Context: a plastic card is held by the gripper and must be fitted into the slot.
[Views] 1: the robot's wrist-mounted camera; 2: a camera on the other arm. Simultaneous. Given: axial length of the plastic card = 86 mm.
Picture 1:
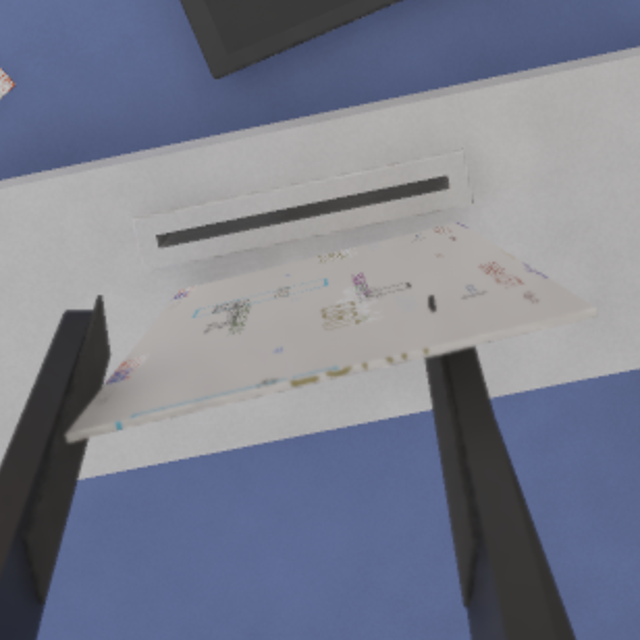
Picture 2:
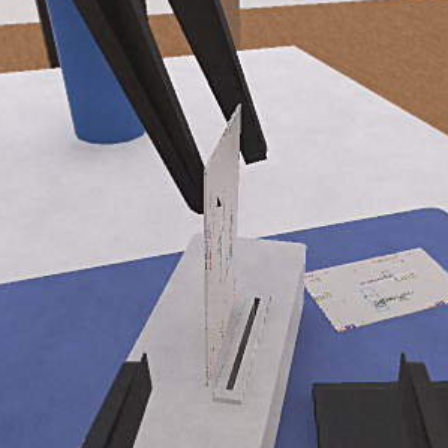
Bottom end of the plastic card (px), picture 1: [319, 258]
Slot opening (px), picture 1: [302, 212]
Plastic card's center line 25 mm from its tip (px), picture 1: [320, 279]
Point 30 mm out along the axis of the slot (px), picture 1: [303, 238]
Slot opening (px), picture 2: [244, 339]
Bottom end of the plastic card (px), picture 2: [221, 338]
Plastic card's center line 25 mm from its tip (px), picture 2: [222, 288]
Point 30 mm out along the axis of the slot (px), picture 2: [243, 279]
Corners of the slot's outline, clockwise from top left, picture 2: [254, 297], [260, 298], [232, 390], [225, 389]
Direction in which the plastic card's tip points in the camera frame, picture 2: [-0.08, 0.78, 0.62]
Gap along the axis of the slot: 0.4 mm
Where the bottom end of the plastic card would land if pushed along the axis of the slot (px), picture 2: [221, 338]
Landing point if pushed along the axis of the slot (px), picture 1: [319, 258]

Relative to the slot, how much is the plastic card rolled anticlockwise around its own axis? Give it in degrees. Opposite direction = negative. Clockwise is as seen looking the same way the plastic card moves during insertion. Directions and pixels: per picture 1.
2

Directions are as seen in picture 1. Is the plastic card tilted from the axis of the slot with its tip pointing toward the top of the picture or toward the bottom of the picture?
Down

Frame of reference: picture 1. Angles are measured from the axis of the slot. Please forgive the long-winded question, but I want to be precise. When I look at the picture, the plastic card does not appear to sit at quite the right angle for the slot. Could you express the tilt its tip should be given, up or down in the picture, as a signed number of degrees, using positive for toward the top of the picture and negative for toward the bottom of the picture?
+3°

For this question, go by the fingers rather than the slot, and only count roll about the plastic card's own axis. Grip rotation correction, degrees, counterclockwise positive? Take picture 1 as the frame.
-14°

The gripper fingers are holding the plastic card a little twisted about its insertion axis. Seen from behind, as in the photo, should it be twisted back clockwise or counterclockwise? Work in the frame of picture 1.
Clockwise

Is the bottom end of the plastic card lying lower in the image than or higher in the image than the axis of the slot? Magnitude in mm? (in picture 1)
8.7 mm lower

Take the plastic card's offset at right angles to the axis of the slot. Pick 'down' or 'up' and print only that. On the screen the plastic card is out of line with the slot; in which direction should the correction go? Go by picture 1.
up

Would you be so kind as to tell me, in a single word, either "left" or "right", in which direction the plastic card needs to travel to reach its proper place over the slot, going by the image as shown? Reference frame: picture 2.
right
